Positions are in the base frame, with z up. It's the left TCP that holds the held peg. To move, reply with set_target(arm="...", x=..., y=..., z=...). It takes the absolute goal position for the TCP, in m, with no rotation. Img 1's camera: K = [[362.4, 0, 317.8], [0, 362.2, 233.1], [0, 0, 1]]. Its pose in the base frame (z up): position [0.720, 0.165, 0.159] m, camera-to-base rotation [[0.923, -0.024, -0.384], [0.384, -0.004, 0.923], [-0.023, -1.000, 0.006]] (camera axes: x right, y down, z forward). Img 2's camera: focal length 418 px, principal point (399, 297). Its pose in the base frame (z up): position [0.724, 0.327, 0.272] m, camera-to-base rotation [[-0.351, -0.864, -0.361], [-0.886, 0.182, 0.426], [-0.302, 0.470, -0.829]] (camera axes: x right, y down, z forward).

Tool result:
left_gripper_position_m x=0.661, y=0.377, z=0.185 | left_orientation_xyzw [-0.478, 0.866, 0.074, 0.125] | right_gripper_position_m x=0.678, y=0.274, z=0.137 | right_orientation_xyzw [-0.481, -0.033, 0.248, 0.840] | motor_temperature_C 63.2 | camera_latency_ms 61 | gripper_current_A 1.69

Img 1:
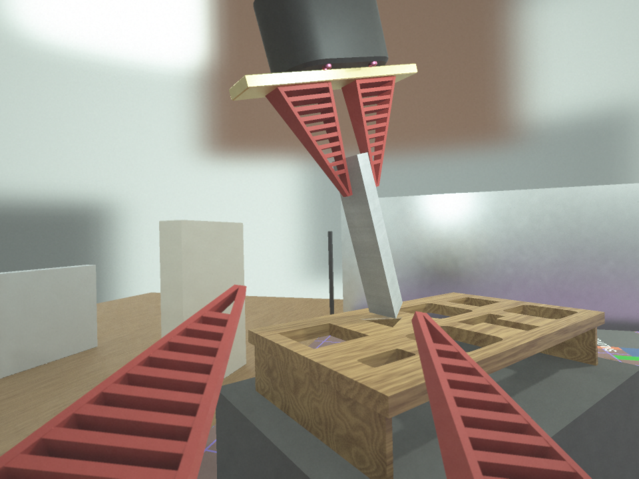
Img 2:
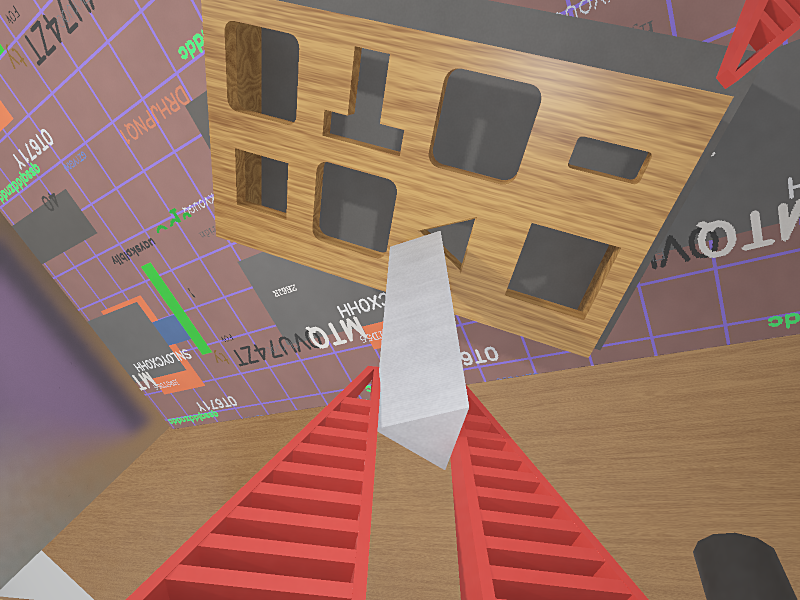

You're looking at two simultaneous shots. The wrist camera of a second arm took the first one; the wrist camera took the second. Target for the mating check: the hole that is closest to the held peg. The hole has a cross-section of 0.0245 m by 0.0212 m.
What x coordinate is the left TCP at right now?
0.661

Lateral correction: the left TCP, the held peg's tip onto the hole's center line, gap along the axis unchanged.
set_target(arm="left", x=0.661, y=0.363, z=0.185)
